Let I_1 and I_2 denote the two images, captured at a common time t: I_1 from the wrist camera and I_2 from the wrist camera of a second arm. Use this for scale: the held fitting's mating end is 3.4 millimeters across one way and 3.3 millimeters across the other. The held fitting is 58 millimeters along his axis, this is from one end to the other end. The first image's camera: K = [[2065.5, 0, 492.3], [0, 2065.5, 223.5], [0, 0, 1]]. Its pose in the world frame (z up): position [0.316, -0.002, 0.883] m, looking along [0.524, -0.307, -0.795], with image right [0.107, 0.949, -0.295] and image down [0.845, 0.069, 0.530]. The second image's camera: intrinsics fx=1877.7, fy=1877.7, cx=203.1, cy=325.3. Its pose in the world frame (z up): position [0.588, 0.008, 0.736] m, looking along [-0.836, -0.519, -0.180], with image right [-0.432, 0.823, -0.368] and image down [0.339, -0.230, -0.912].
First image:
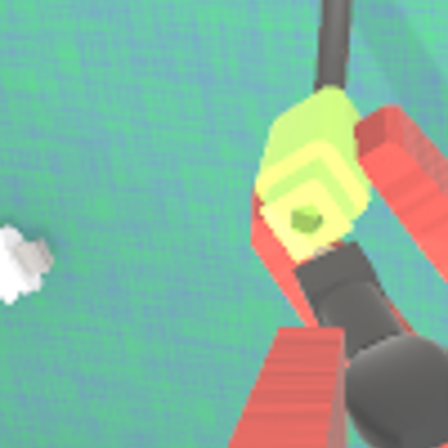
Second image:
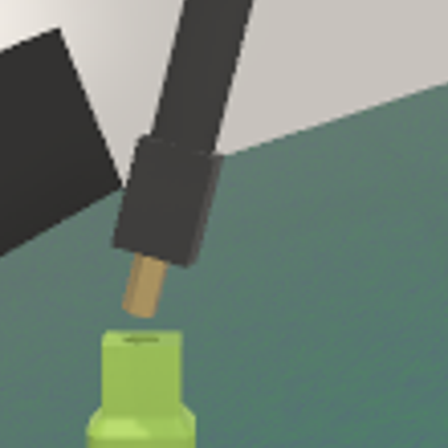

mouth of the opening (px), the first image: [306, 219]
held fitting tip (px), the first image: [323, 258]
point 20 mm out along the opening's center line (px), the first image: [292, 289]
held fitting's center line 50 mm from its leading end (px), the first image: [410, 404]
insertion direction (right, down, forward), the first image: [-0.01, -0.36, 0.93]
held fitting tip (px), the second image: [139, 313]
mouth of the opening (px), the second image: [142, 339]
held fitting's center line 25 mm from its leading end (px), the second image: [203, 60]
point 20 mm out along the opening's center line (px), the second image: [140, 136]
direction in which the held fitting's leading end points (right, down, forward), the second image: [-0.25, 0.95, 0.20]
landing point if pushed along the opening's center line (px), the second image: [139, 347]
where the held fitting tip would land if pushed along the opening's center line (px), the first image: [325, 247]

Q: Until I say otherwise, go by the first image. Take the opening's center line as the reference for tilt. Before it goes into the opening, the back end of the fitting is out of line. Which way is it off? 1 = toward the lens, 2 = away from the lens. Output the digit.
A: 1

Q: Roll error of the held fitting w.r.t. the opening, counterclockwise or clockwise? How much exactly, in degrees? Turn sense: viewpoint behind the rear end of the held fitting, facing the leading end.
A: Hard to tell from this view: somewhere between 42° clockwise and 5° clockwise. I'd look again from closer, or from another side.

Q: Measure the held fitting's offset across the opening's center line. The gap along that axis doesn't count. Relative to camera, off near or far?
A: Far

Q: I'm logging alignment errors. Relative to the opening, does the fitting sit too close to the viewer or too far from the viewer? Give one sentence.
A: It sits too far from the viewer.
